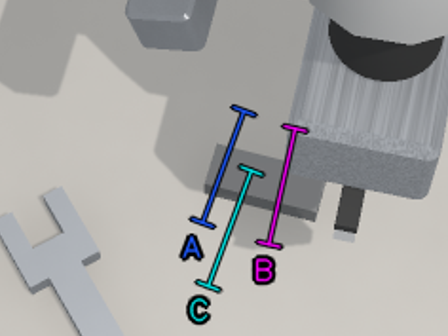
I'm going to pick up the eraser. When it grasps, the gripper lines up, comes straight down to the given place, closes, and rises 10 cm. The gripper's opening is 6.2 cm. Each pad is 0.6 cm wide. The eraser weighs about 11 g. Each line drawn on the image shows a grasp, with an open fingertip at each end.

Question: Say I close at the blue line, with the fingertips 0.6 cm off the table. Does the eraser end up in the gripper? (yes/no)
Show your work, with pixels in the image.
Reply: Open fingertips: (202, 222) and (243, 111)
Way in: clear.
The fingers overlap it by 0.6 cm from their tips.
Width at the pads: 2.1 cm
Once gripped, the pads press on it head-on.
Weight: about 11 g
Center of mass: (265, 182), 2.2 cm horizontally from the middle of where it's gripped
The pads can hold that.
Answer: yes
